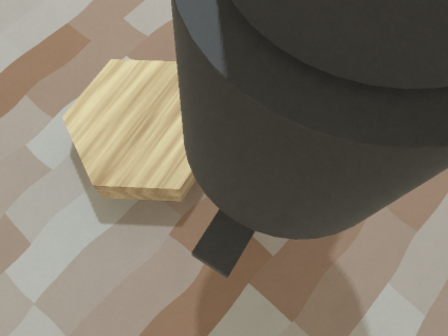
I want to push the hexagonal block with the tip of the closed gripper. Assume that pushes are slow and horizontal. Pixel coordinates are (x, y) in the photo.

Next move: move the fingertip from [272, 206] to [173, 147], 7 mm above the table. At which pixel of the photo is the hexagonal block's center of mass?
[145, 128]

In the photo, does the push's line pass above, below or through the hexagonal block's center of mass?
Through it

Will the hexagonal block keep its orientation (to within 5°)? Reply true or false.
true
